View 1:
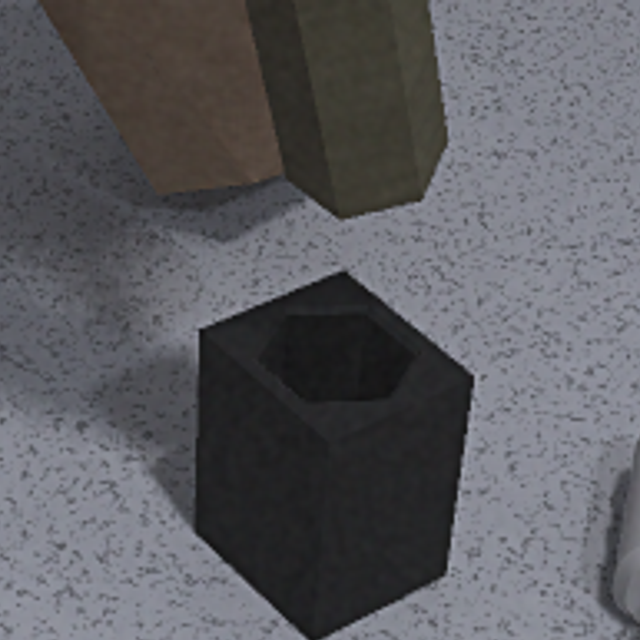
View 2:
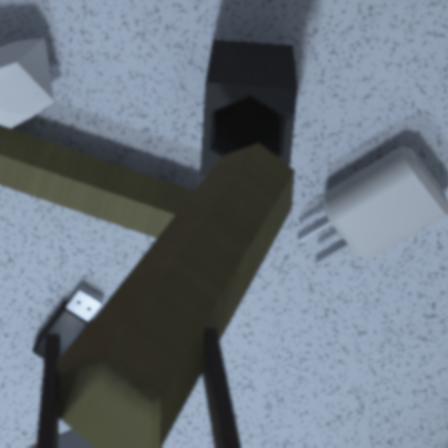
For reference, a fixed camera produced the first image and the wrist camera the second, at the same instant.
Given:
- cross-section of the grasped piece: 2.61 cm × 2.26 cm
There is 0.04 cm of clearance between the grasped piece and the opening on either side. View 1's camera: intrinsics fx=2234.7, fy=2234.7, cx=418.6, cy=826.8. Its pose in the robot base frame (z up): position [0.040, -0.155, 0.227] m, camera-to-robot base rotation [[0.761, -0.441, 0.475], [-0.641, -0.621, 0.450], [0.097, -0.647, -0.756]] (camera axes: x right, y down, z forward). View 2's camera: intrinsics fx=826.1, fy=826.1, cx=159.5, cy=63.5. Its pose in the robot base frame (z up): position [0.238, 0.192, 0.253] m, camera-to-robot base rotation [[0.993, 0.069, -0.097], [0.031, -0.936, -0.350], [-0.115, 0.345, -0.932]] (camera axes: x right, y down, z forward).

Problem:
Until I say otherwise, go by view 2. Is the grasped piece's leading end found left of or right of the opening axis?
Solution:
Right
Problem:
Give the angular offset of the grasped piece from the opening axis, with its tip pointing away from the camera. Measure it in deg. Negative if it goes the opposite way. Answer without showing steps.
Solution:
0
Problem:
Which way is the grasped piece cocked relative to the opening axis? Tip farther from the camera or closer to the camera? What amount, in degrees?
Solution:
0 degrees
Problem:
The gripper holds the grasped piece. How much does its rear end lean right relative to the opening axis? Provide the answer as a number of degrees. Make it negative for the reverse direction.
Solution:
-17
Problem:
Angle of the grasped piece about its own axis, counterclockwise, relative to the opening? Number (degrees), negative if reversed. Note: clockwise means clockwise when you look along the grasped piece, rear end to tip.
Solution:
1
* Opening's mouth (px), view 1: (337, 352)
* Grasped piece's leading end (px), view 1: (368, 165)
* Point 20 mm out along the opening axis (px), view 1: (345, 251)
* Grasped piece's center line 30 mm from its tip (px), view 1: (339, 11)
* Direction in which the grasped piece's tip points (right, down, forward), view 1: [0.12, 0.49, 0.86]
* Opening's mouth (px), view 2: (247, 133)
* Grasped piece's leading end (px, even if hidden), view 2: (258, 180)
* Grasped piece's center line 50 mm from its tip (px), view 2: (200, 267)
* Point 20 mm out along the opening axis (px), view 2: (246, 159)
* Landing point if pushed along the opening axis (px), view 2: (258, 132)
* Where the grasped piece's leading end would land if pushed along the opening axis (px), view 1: (352, 343)
